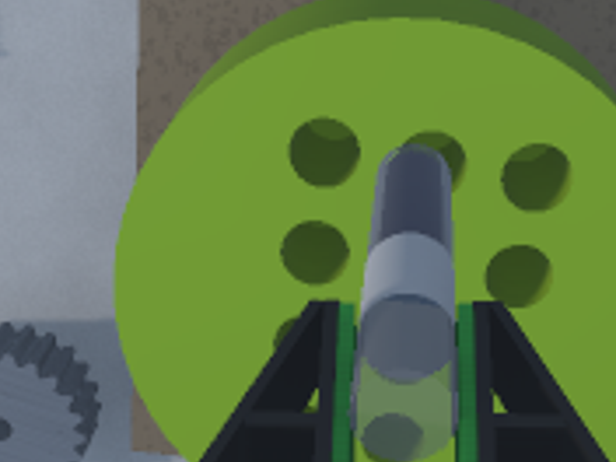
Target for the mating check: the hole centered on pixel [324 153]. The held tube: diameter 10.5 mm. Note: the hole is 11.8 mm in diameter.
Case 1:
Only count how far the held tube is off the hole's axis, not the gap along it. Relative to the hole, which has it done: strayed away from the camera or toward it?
toward

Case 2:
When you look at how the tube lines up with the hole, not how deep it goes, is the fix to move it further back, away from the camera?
Yes

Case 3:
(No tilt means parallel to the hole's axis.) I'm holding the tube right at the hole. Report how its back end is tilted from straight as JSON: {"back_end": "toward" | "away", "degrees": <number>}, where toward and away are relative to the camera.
{"back_end": "away", "degrees": 3}

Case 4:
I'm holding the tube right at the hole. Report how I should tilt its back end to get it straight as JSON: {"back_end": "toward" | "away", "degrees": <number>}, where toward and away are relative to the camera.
{"back_end": "toward", "degrees": 3}

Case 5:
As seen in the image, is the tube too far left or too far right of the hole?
Too far right
